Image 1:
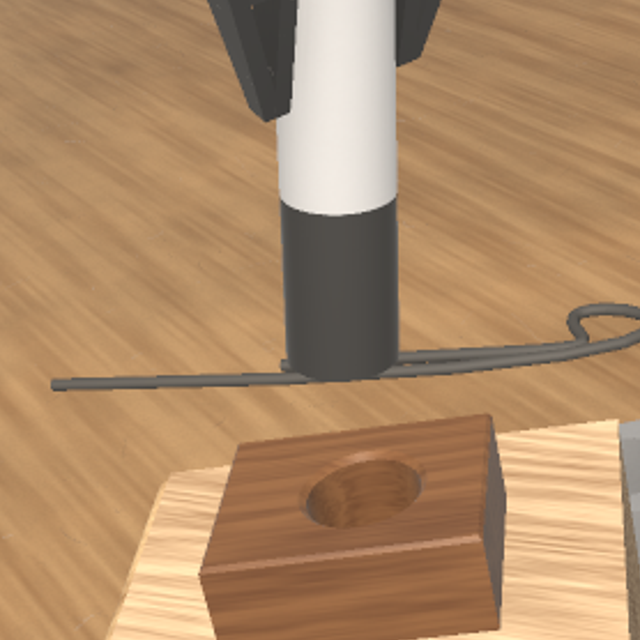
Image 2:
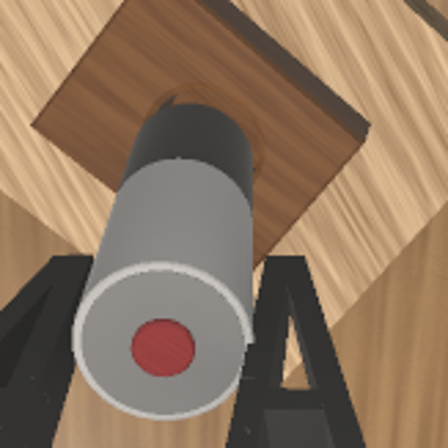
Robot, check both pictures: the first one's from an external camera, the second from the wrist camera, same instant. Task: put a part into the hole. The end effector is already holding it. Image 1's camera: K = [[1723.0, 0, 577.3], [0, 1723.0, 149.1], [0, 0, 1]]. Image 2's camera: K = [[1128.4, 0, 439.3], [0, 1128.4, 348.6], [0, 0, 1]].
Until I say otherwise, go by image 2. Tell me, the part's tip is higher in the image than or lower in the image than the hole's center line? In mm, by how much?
Higher, 2 mm
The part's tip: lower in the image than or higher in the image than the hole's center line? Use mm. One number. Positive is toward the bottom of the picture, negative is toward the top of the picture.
-2
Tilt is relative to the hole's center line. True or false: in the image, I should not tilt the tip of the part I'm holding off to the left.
True
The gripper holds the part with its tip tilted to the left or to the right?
The tip is tilted to the left.
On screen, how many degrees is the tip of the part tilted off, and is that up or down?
4°, up
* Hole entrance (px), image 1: [362, 487]
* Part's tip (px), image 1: [343, 356]
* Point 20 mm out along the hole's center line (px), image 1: [339, 385]
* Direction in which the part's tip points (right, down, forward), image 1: [-0.03, 0.93, 0.37]
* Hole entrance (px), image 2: [203, 145]
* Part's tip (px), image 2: [192, 161]
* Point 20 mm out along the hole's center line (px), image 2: [178, 171]
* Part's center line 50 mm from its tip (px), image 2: [172, 288]
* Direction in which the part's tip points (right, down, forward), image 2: [-0.15, -0.44, 0.89]
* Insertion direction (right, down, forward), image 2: [0.00, -0.37, 0.93]
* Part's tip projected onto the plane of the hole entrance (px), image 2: [219, 132]
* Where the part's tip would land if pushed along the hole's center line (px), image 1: [369, 474]
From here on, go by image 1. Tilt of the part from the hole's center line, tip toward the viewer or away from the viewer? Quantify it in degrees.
0°
